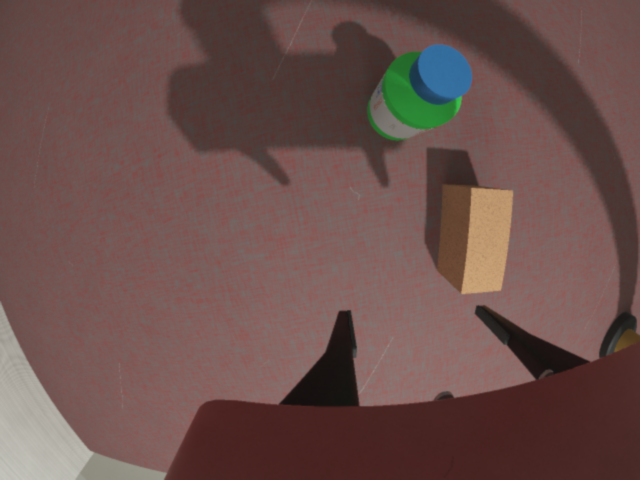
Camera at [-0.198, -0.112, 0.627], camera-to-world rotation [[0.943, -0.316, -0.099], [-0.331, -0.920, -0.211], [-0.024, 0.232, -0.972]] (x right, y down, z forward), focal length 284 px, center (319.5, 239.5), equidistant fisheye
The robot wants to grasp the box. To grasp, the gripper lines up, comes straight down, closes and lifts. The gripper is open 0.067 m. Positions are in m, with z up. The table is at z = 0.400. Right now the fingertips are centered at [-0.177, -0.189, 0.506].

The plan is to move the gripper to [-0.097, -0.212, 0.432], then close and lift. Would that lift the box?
Yes.

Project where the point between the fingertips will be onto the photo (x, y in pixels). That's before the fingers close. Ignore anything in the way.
[486, 257]

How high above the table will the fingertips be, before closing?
0.032 m

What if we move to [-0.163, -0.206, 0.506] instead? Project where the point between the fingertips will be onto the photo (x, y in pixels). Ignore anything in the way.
[448, 328]

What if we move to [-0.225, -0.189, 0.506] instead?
[325, 341]
